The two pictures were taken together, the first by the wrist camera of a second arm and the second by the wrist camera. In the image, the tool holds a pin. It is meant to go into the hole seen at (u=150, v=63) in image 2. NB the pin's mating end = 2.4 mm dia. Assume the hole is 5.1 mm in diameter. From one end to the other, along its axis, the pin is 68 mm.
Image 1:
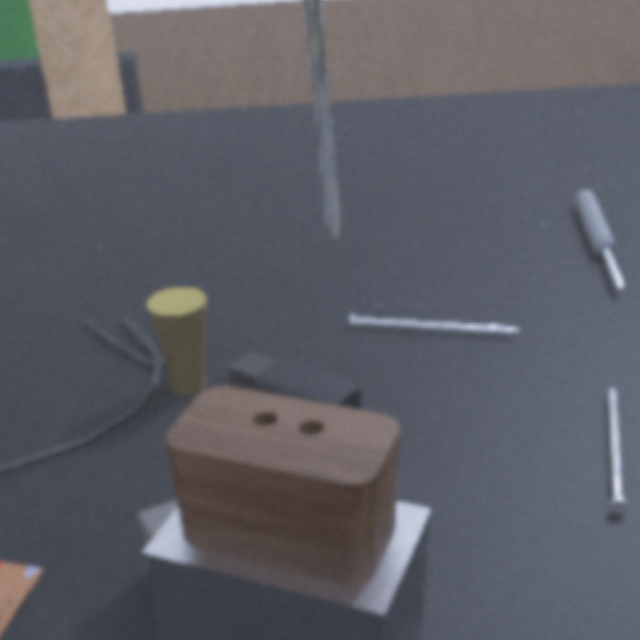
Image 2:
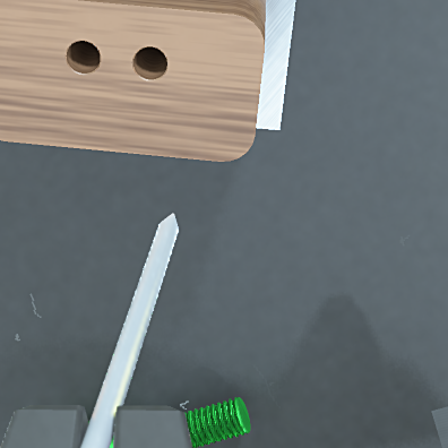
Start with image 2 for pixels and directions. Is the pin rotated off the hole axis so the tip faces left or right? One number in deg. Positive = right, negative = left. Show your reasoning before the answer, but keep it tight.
Tip at (173, 214)
30 mm back along its center line: (125, 356)
If it were straight, that would be at (148, 356)
The difference has a component of 22.5 px left
At about 10.32 px/mm, that's 22.5 / 10.32 = 2.2 mm
Its back end leans asin(2.2 / 30) = 4° that way, so its tip points right
=> 4

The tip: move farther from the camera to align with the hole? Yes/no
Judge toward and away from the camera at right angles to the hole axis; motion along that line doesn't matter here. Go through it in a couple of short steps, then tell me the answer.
Image 2: tip at (173, 214), hole at (150, 63)
Image 1: tip at (335, 241), hole at (311, 427)
Let g be the gap along the axis, d the offset away from image 2's camera, and s the offset to the right in image 2
s ≈ 7.3 mm
In image 2 it looks 16.3 mm out along the axis: 0.35 g + 0.93 d - 0.06 s = 16.3
In image 1 it looks 30.1 mm out along the axis: 0.82 g - 0.5 d - 0.29 s = 30.1
Solving: g = 40.9 mm, d = 2.6 mm
=> No

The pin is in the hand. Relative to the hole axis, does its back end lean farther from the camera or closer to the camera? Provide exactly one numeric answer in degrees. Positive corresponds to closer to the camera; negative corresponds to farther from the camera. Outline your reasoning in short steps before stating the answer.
If it were straight, the pin would be seen about 28° from end-on
It's seen about 29° from end-on
Its back end leans 29 - 28 = 1° farther from the camera, so its tip points closer to the camera
=> -1
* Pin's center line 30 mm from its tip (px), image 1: (315, 42)
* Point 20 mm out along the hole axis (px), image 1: (308, 337)
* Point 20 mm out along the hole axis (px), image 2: (135, 115)
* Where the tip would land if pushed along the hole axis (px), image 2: (194, 89)
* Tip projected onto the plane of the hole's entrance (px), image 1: (338, 443)

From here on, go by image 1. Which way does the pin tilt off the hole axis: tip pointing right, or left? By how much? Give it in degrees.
Right, 4°

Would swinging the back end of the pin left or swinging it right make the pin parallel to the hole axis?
Right

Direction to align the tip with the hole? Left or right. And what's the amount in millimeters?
Left, 5.2 mm

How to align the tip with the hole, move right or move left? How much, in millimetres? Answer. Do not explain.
Left, 5.2 mm
